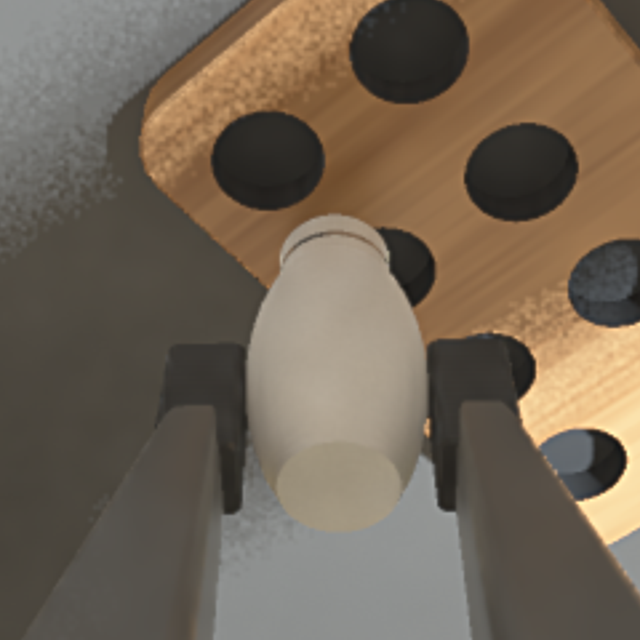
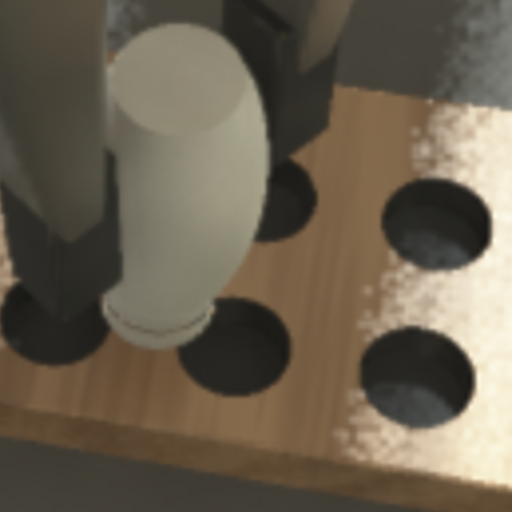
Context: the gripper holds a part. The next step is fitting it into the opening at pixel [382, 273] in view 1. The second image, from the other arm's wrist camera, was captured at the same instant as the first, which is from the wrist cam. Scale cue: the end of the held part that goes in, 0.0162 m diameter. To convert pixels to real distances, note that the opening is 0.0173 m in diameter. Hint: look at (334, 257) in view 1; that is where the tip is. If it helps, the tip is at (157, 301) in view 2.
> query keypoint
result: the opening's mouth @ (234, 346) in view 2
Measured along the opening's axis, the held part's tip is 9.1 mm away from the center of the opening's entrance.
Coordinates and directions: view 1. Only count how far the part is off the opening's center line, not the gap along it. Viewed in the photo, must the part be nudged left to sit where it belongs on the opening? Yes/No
No
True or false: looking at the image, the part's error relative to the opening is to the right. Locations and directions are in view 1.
False
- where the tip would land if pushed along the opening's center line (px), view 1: (331, 226)
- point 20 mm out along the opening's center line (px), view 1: (391, 348)
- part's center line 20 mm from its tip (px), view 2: (164, 224)
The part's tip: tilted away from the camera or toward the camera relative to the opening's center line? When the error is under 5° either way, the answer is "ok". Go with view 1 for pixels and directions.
ok
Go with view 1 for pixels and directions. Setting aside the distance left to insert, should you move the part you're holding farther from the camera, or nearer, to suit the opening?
Farther
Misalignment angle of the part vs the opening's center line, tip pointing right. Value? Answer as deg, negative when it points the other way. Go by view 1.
2
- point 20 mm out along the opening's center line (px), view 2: (249, 270)
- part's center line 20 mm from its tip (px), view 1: (335, 339)
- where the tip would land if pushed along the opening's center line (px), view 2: (153, 334)
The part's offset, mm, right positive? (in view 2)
-12.1 mm
